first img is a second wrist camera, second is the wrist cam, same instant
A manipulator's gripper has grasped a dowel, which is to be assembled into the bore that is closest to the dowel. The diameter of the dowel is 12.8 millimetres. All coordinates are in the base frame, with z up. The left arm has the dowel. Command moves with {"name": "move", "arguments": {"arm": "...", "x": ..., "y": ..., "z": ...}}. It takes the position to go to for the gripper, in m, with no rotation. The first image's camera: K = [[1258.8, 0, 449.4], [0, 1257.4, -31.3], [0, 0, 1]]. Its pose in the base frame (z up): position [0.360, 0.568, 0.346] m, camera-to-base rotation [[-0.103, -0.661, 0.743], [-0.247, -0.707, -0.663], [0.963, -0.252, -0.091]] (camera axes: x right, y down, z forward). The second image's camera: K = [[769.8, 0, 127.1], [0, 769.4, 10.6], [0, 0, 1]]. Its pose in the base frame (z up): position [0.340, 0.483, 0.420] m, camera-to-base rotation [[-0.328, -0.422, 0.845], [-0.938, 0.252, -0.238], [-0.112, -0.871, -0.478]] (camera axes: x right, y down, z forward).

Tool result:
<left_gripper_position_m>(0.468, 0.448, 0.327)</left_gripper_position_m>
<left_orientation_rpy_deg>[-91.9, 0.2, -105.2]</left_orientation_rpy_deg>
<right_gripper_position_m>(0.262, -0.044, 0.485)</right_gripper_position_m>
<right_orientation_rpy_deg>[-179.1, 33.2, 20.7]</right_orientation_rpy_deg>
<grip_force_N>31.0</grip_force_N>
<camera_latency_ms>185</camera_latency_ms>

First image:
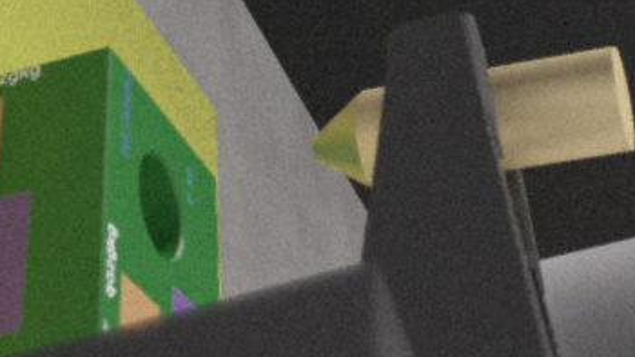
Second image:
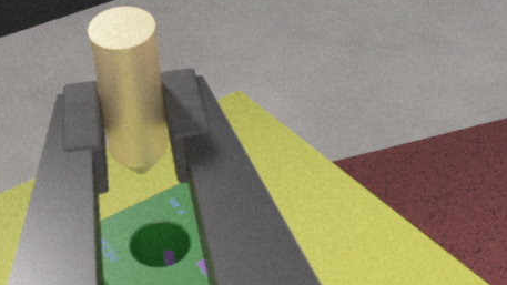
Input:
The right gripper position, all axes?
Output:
(0.262, -0.044, 0.485)
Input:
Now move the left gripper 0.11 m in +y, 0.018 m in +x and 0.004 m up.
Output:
{"name": "move", "arguments": {"arm": "left", "x": 0.486, "y": 0.558, "z": 0.331}}
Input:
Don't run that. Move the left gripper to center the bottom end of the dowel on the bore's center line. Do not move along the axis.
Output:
{"name": "move", "arguments": {"arm": "left", "x": 0.466, "y": 0.446, "z": 0.327}}
